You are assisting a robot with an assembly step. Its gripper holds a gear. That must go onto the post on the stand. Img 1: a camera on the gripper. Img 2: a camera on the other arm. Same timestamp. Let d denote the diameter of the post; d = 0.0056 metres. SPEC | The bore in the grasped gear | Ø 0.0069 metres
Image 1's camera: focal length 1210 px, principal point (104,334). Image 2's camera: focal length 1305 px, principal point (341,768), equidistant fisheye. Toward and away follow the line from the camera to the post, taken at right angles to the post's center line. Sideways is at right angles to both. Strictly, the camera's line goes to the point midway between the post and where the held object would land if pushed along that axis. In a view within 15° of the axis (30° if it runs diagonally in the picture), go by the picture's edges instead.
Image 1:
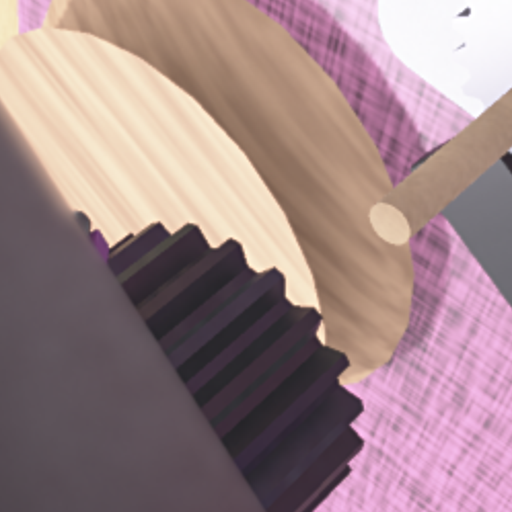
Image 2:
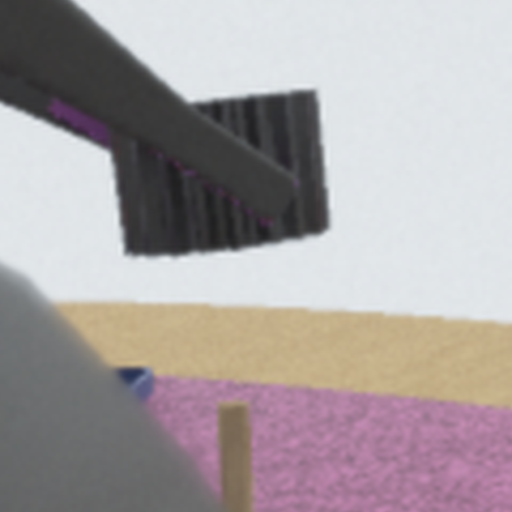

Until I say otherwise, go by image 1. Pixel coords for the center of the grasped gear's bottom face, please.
(227,362)
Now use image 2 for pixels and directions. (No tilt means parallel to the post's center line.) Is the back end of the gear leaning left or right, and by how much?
Left, 4°
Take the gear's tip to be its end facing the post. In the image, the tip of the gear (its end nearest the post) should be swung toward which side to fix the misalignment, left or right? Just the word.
left
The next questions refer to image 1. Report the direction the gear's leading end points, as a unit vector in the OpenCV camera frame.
[0.67, -0.54, 0.51]
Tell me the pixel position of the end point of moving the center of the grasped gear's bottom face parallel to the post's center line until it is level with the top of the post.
(386,222)
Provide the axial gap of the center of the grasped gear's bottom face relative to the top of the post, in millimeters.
27.7
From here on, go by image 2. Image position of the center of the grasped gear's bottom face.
(227,239)
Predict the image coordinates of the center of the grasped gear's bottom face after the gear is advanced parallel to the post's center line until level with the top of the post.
(235,403)
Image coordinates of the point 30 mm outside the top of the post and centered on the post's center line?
(225,225)
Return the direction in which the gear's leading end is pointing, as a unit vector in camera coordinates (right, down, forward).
[0.09, 0.86, 0.50]
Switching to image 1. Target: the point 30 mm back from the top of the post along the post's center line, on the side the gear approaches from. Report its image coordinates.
(215,376)
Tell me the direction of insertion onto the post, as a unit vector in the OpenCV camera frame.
[0.70, -0.57, 0.43]
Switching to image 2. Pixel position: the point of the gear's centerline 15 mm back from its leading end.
(217,150)
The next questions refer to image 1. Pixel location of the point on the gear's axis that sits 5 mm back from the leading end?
(196,388)
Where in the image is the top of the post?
(389,224)
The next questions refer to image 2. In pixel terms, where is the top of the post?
(233,403)
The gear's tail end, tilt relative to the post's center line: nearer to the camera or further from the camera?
Nearer
